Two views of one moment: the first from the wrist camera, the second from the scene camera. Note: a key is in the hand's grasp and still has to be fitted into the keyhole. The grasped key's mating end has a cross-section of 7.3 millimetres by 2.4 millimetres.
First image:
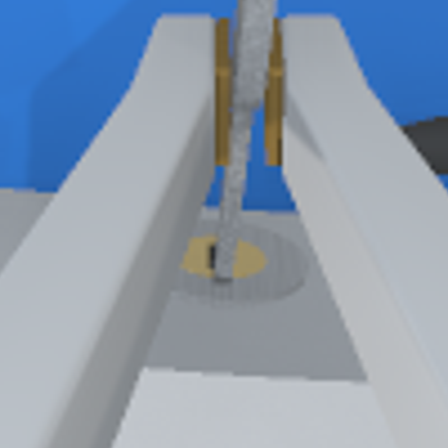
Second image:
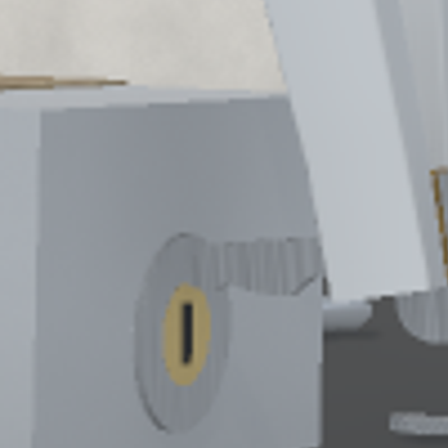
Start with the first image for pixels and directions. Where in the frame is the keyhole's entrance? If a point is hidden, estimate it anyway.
(219, 256)
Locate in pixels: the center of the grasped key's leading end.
(221, 279)
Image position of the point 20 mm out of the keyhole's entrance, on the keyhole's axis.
(232, 125)
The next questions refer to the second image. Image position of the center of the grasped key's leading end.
(189, 274)
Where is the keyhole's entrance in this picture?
(186, 333)
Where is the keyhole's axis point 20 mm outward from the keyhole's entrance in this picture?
(329, 344)
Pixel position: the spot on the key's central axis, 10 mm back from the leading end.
(259, 269)
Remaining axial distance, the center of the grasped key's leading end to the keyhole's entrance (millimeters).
0.3 mm
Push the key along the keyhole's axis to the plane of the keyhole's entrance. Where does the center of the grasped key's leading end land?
(187, 274)
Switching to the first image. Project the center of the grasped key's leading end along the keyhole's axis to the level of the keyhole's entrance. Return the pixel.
(221, 281)
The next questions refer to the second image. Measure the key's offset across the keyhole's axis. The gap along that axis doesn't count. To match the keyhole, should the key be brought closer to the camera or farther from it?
Farther
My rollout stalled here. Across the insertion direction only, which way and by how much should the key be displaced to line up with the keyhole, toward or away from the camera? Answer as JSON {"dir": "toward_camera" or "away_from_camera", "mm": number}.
{"dir": "away_from_camera", "mm": 1.0}
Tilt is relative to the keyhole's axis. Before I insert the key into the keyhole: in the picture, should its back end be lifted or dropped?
Dropped
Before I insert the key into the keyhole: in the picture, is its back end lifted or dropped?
Lifted
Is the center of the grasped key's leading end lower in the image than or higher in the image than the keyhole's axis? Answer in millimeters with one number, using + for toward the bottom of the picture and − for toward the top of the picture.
-7.4
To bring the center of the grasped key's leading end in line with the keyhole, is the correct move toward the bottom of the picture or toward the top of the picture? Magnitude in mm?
7.4 mm down
